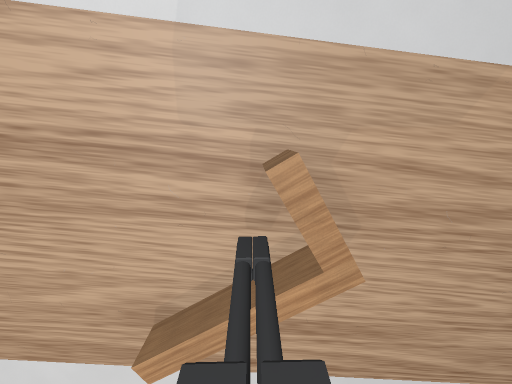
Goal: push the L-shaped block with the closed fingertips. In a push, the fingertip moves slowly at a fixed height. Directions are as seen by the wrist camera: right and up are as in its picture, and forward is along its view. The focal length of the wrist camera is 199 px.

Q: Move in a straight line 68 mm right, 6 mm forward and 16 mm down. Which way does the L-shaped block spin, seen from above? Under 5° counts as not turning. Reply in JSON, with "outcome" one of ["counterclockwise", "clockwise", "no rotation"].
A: {"outcome": "clockwise"}
